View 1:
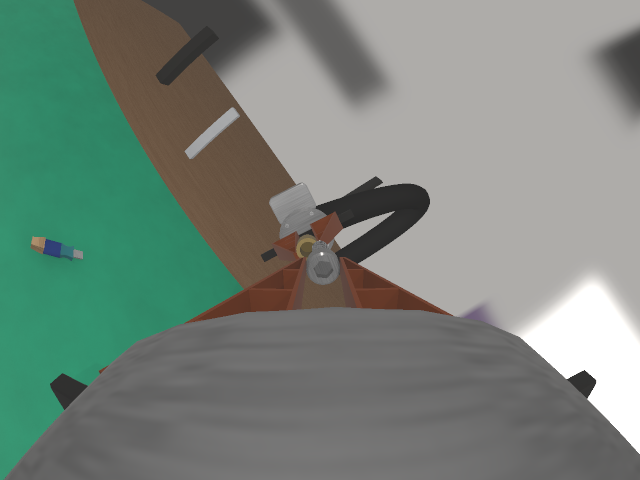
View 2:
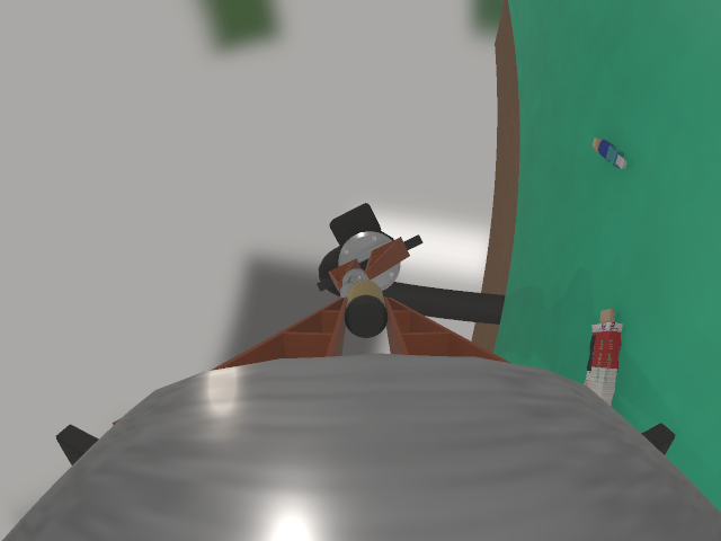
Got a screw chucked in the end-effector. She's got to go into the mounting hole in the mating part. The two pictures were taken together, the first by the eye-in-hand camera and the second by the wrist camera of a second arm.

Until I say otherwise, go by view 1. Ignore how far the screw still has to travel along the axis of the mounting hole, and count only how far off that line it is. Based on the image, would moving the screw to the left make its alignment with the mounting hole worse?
No

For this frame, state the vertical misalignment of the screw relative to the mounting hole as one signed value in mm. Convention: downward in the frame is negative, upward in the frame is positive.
+2.8 mm

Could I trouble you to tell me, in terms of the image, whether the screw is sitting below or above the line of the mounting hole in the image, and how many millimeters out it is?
Above, 2.8 mm

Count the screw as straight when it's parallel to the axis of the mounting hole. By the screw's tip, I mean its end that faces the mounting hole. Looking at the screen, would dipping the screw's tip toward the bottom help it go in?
Yes

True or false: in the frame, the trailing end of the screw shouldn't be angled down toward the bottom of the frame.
True

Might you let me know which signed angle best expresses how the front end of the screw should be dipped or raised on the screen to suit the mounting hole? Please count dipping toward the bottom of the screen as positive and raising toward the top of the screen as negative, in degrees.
+5°
